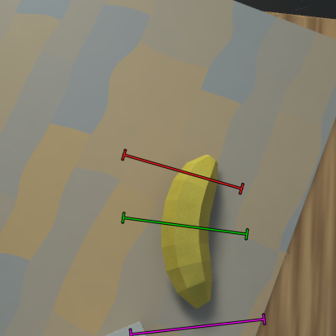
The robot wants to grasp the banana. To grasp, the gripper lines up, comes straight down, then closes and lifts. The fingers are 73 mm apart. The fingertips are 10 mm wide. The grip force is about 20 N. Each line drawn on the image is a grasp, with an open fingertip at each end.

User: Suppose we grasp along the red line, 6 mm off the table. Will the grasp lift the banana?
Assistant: Yes
